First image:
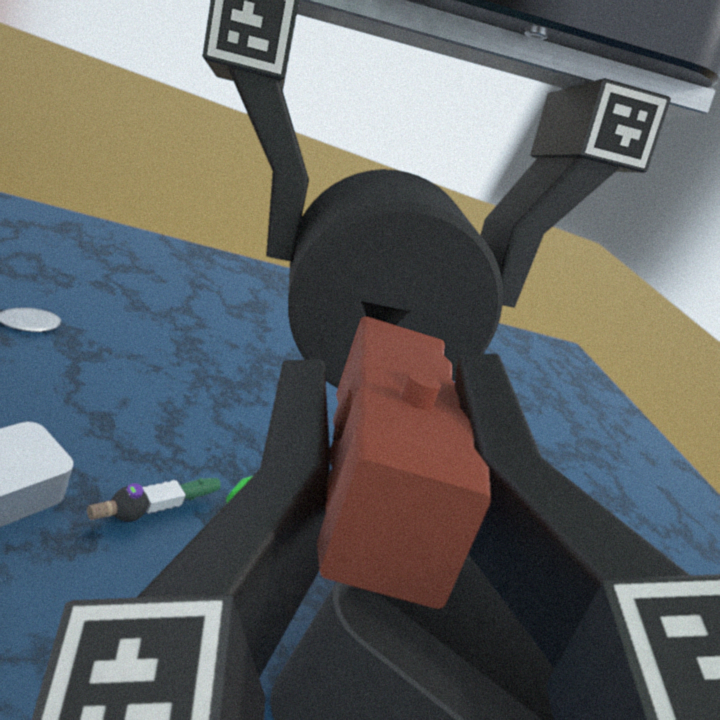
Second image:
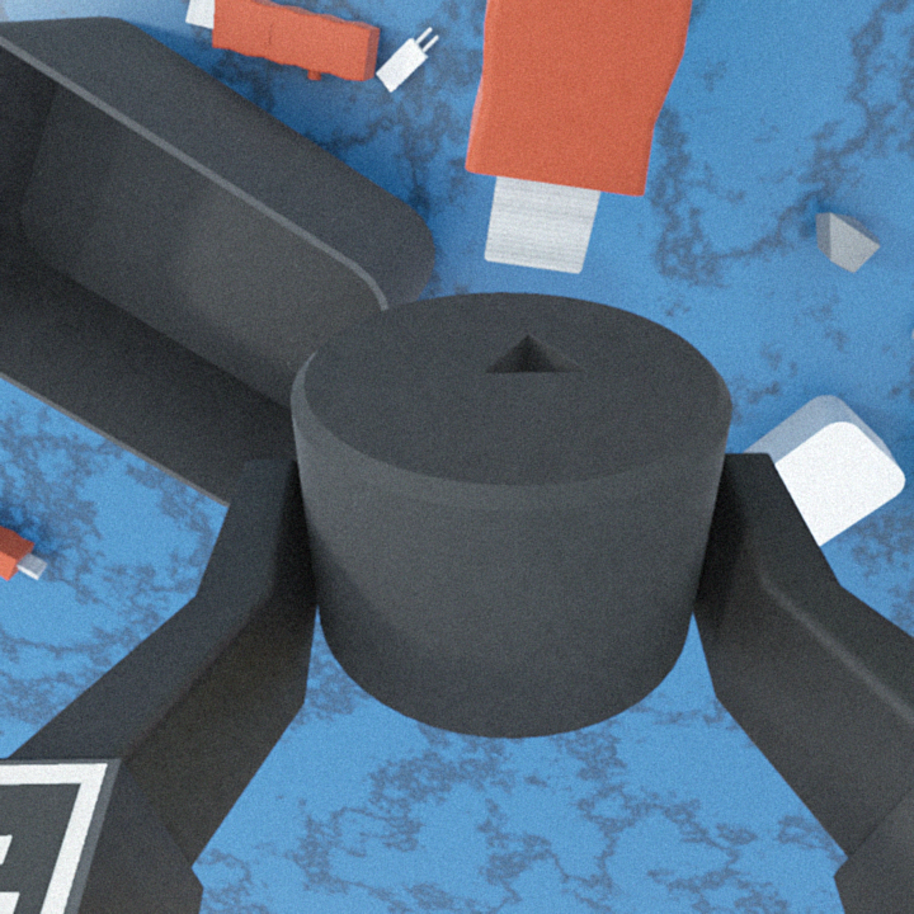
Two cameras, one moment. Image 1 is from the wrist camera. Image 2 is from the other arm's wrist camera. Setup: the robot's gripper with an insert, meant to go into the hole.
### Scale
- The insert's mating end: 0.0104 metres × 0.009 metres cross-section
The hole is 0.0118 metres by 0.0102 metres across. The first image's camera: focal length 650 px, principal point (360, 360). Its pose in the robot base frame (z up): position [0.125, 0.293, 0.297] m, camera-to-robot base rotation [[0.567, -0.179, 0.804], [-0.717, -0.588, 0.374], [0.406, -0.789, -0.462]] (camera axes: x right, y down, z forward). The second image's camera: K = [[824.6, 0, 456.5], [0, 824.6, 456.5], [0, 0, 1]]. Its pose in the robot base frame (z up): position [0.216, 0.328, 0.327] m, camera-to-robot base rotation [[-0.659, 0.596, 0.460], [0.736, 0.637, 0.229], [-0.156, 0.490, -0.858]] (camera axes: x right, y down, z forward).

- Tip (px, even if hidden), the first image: (388, 351)
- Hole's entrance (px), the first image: (381, 319)
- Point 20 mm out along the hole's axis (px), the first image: (392, 362)
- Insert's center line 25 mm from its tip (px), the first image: (391, 396)
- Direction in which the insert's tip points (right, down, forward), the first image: [0.01, -0.33, 0.94]
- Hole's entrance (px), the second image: (533, 358)
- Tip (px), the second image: (531, 254)
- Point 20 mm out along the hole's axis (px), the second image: (541, 182)
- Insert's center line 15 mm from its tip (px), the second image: (559, 115)
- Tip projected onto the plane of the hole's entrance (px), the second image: (527, 352)
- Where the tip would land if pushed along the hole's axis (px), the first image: (381, 327)
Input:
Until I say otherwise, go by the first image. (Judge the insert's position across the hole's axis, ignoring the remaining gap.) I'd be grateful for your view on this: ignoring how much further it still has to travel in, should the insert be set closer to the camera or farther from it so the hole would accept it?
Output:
closer
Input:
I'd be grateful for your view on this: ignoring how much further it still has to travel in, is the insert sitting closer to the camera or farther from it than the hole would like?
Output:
farther
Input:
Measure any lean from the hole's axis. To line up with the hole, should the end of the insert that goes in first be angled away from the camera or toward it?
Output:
toward
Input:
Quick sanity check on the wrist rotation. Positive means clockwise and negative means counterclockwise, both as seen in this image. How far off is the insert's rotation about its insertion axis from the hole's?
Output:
4°
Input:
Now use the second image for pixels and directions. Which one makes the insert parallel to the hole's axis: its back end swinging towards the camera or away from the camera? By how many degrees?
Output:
7° away
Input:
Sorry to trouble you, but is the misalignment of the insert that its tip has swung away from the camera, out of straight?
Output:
Yes
